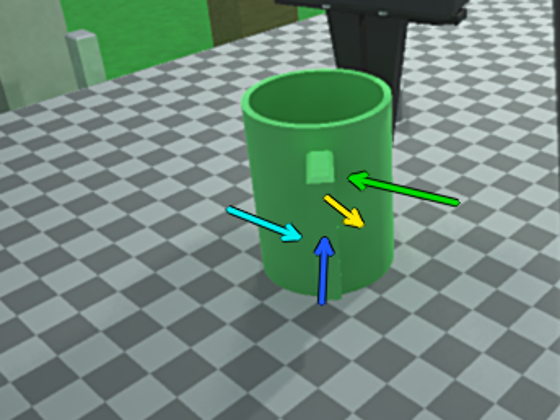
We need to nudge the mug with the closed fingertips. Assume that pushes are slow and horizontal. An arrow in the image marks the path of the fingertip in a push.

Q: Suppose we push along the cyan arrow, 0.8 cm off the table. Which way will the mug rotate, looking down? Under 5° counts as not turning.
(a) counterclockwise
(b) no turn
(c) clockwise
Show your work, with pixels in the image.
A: The push goes from (229, 209) to (298, 237).
In the image, it goes mostly right.
The center of mass is at (324, 196). Projected to the push's height, it's at (328, 248).
The push's line passes through the center of mass.
Pushing right, through the center of mass, slides it with almost no turn.
Answer: b
